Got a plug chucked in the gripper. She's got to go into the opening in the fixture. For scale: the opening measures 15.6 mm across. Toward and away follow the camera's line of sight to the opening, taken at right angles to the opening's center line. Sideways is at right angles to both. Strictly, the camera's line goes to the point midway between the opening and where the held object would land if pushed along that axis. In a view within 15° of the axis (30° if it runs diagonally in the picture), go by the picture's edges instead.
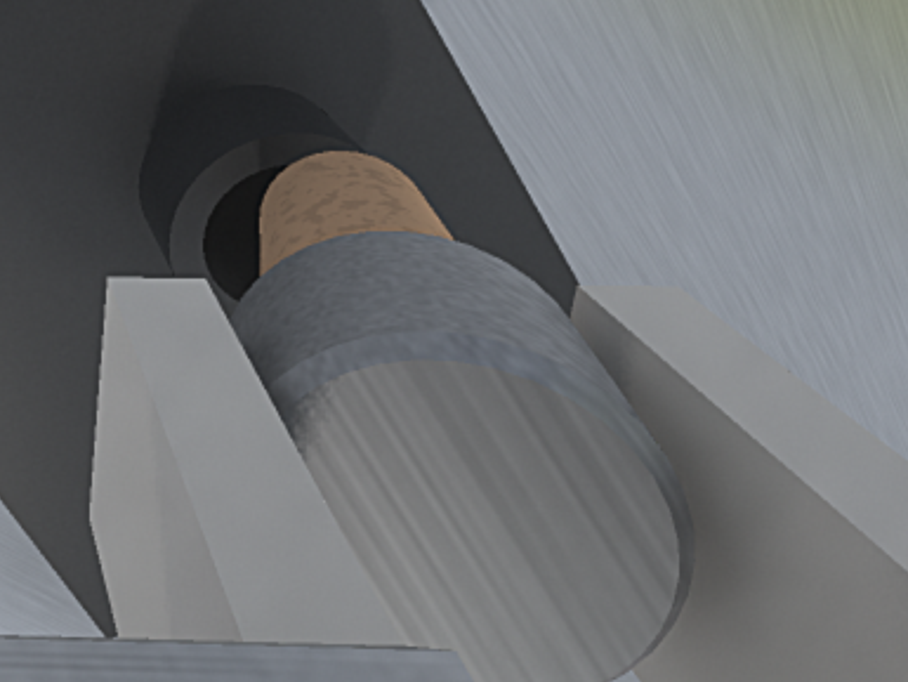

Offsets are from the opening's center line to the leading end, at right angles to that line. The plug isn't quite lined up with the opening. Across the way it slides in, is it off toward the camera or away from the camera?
toward
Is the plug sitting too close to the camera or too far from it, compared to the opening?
Too close
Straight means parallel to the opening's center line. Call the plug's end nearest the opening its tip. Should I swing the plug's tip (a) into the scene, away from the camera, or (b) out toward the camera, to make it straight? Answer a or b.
b
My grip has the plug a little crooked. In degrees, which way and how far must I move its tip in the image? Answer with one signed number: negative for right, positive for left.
9.7°
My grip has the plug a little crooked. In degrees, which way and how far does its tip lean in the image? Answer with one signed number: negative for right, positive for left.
-9.7°
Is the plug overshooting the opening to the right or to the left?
right
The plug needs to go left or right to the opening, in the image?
Left
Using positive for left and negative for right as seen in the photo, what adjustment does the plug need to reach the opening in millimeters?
+4.8 mm
